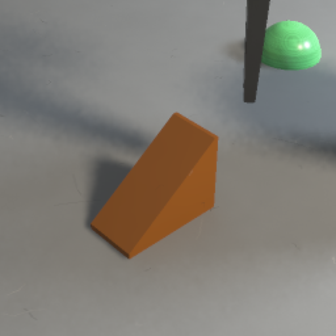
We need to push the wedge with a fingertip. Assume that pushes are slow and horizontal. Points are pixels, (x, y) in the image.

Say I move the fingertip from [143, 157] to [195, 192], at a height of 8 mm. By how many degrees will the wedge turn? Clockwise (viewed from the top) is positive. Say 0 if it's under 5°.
44
